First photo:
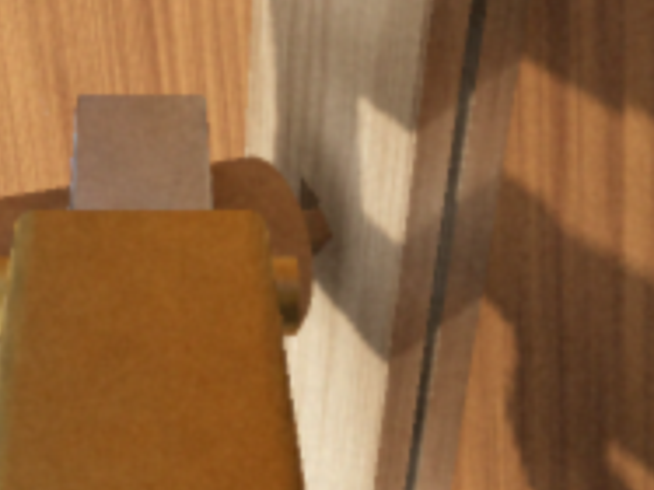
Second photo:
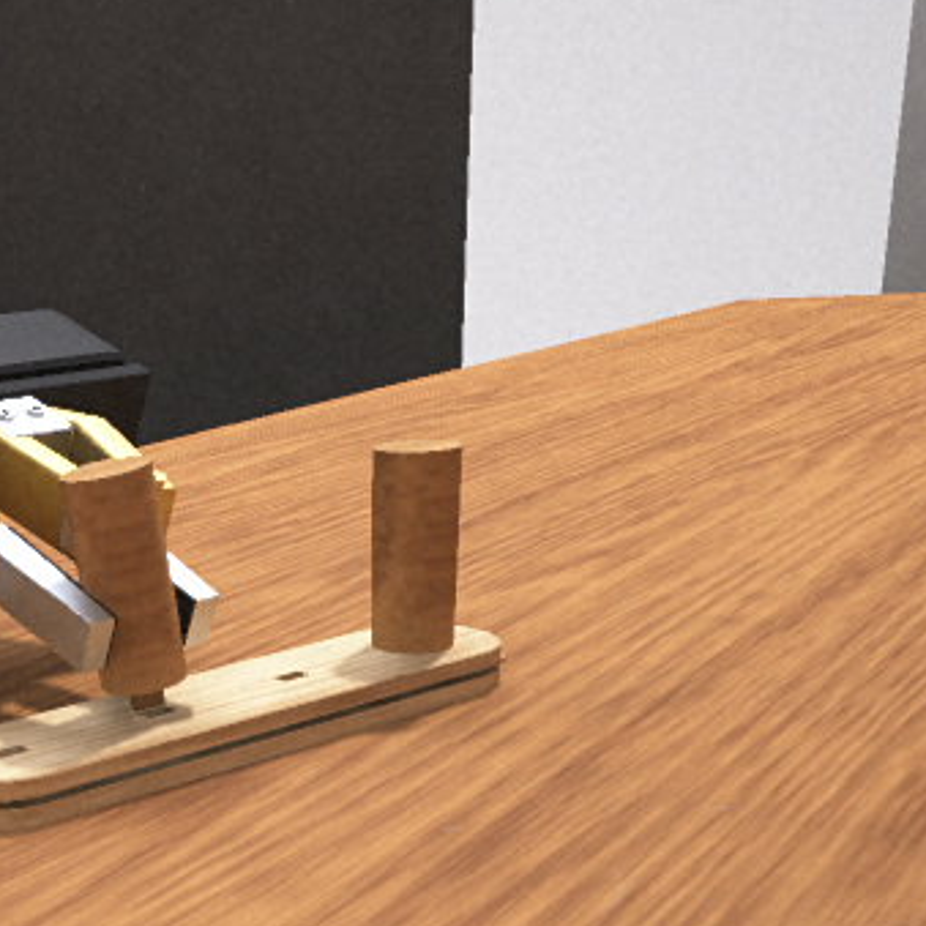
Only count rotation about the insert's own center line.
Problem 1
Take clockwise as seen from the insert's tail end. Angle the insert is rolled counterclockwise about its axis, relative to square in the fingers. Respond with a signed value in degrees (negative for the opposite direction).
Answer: -26.2
